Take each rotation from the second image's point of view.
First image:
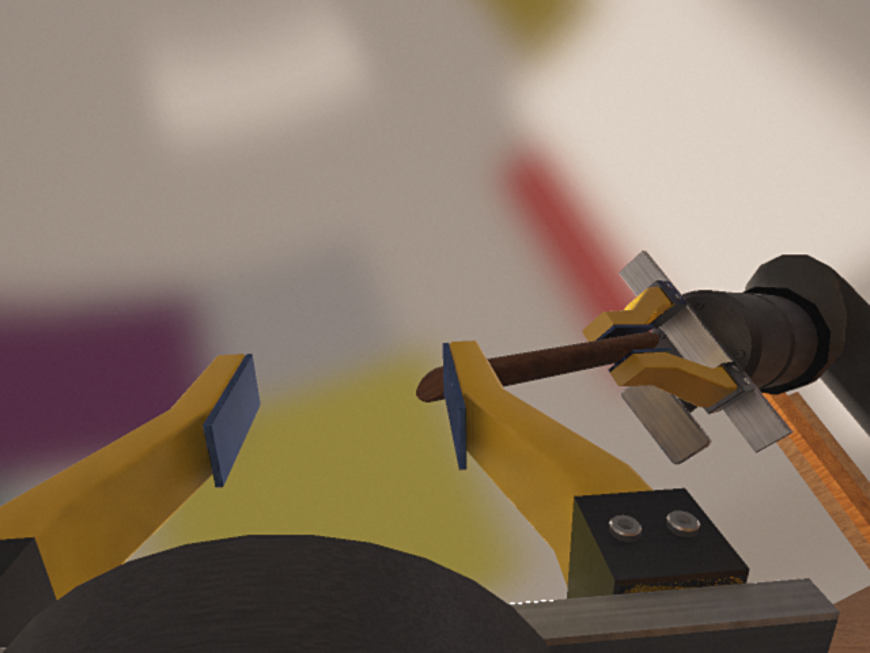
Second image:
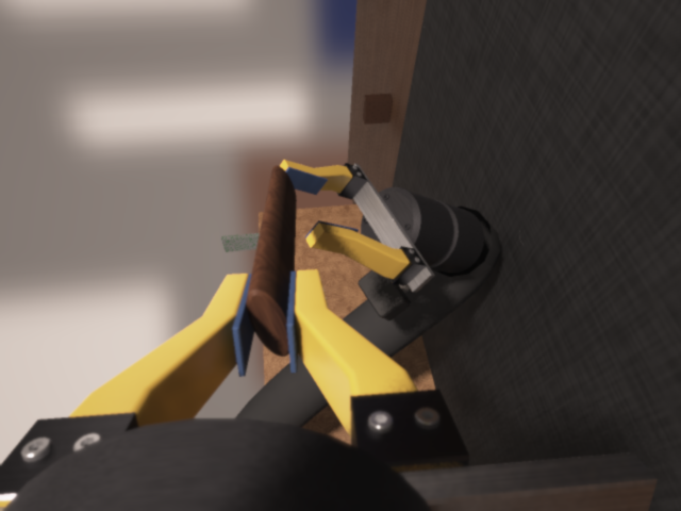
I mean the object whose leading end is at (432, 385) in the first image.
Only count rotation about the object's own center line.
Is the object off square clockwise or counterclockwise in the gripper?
Counterclockwise
